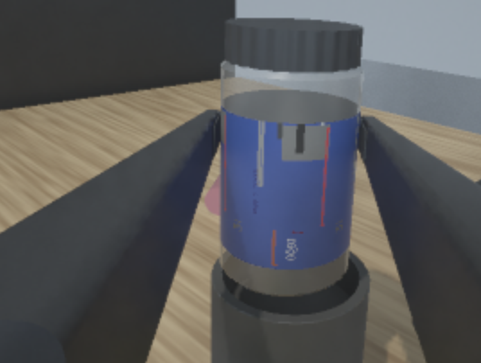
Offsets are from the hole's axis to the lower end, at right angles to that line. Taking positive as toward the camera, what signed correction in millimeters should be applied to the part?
-4 mm
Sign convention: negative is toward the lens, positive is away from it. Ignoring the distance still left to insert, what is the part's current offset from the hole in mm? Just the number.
-4
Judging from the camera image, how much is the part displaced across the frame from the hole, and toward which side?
3 mm toward the left
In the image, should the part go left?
No
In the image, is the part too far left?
Yes
